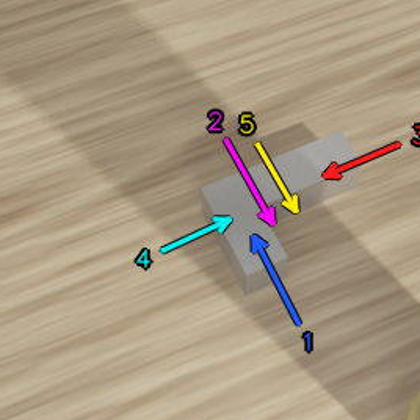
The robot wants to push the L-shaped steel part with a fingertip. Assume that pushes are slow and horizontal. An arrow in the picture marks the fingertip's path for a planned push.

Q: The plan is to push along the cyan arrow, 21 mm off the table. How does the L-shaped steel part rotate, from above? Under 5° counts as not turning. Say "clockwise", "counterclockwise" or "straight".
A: straight
